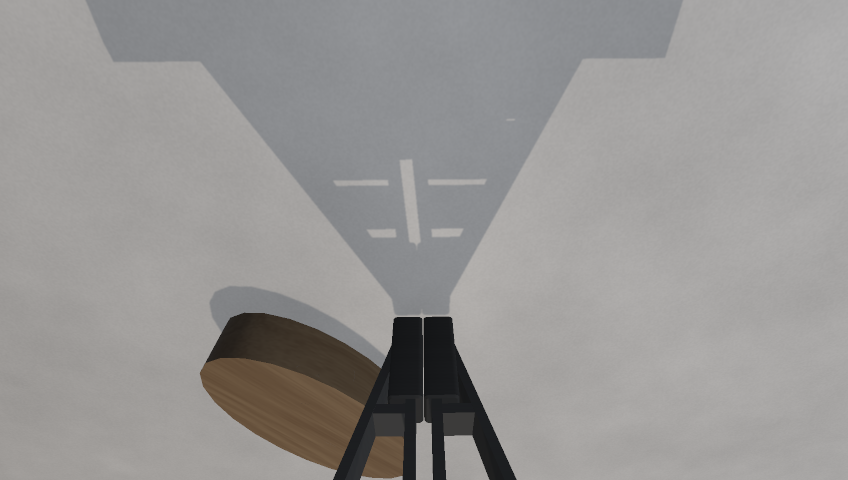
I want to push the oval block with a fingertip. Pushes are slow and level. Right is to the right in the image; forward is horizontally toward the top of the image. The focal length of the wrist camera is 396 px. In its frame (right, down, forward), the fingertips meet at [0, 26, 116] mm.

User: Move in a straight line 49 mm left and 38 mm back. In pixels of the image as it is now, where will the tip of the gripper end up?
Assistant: [281, 406]

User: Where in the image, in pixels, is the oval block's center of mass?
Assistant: [324, 403]

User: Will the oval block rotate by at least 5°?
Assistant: Yes

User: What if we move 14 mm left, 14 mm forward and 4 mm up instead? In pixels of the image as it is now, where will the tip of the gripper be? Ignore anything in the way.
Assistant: [370, 304]

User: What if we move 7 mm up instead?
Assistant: [423, 347]

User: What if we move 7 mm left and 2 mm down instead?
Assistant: [401, 325]

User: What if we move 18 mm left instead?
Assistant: [360, 329]
